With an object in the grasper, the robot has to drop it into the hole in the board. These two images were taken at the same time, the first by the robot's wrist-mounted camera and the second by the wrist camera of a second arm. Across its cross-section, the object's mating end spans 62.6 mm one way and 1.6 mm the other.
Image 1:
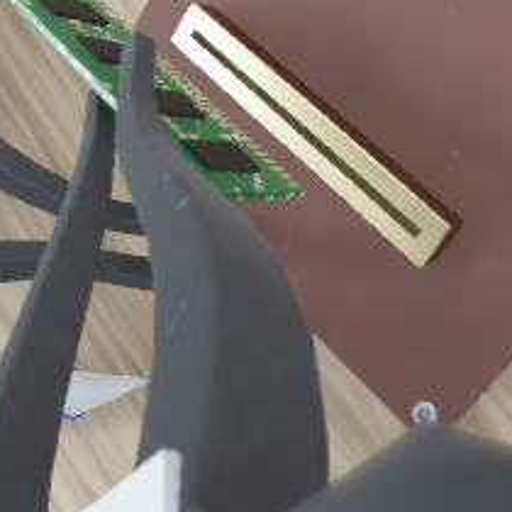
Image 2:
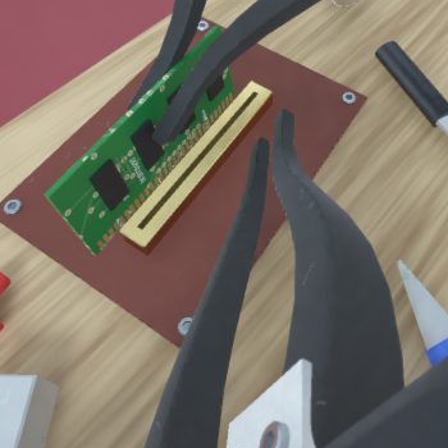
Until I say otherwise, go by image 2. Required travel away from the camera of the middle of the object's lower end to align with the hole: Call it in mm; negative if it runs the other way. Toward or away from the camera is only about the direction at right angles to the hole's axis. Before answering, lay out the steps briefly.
Image 2: leading end at (171, 167), hole at (203, 153)
Image 1: leading end at (188, 85), hole at (297, 126)
Let g be the gap along the axis, d the offset away from image 2's camera, and s the offset to the right in image 2
s ≈ -10.4 mm
In image 2 it looks -2.1 mm out along the axis: 0.54 g + 0.84 d + 0.05 s = -2.1
In image 1 it looks 19.6 mm out along the axis: 0.52 g - 0.84 d - 0.12 s = 19.6
Solving: g = 15.8 mm, d = -12.1 mm
=> 12.1

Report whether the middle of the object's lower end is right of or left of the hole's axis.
left

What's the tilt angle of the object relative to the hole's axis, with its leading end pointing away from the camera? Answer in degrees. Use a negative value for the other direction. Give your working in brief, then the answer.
If it were straight, the object would be seen about 32° from end-on
It's seen about 37° from end-on
Its rear end leans 37 - 32 = 5° farther from the camera, so its leading end points closer to the camera
=> -5

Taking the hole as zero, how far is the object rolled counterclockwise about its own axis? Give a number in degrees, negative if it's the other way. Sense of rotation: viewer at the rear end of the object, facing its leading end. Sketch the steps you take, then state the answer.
Across its leading end, its midline runs from (97, 251) to (231, 98)
Matched to the hole, that would run from (97, 251) to (231, 98)
So it's rolled about 0°
=> 0

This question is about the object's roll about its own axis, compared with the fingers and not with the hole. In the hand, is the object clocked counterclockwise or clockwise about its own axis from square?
counterclockwise
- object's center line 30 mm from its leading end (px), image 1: (79, 67)
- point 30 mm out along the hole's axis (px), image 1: (200, 131)
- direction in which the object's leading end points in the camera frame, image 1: [0.59, 0.13, 0.80]
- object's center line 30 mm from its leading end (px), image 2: (143, 99)
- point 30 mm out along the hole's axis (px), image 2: (193, 98)
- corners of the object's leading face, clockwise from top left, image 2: (229, 97), (233, 99), (99, 253), (95, 250)
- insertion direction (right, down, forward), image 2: [-0.06, 0.58, 0.81]
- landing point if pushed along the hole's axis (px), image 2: (178, 192)
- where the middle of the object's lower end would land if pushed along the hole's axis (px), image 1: (237, 85)

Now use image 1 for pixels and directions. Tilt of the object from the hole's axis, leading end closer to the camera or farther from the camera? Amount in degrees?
farther, 3°

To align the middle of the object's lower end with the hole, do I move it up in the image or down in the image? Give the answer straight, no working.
down
